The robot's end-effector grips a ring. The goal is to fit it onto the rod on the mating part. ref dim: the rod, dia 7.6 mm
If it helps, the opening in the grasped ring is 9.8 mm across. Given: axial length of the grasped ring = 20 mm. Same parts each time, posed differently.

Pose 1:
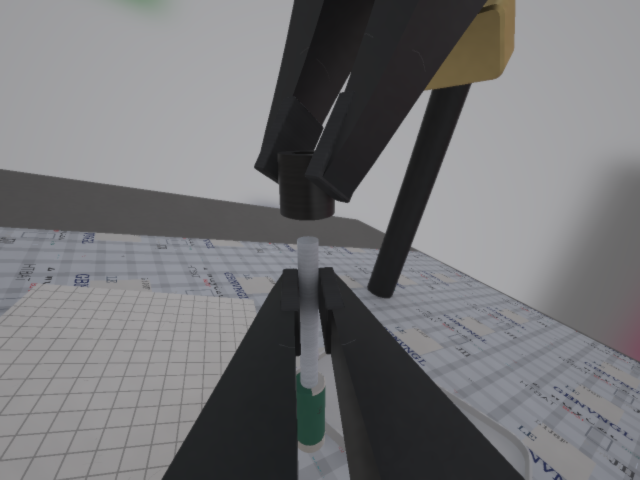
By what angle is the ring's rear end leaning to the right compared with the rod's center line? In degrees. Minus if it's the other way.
0

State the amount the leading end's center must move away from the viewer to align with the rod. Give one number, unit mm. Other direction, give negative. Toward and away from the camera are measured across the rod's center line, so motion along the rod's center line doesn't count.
0.0

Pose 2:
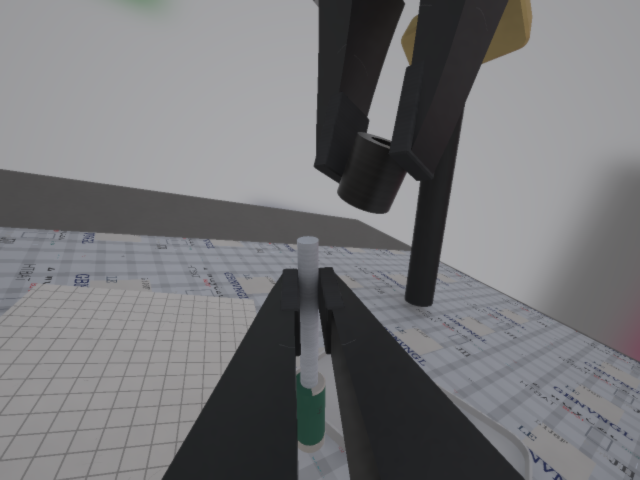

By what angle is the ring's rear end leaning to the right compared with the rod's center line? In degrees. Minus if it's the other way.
17
